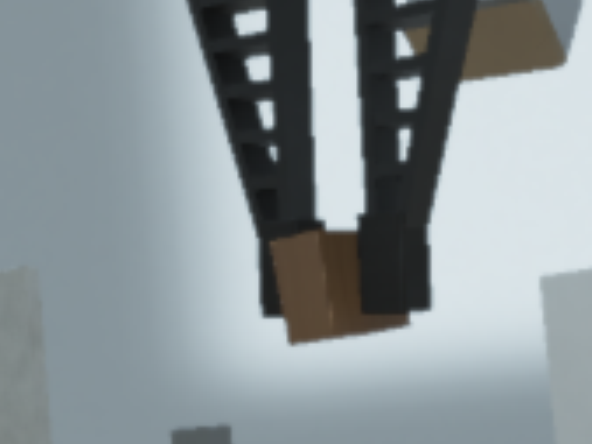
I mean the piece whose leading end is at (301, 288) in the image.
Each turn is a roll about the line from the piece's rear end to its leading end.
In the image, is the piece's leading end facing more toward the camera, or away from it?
toward

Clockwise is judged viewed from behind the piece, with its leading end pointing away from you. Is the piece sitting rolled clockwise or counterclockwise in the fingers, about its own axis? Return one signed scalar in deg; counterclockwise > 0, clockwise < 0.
-8.8
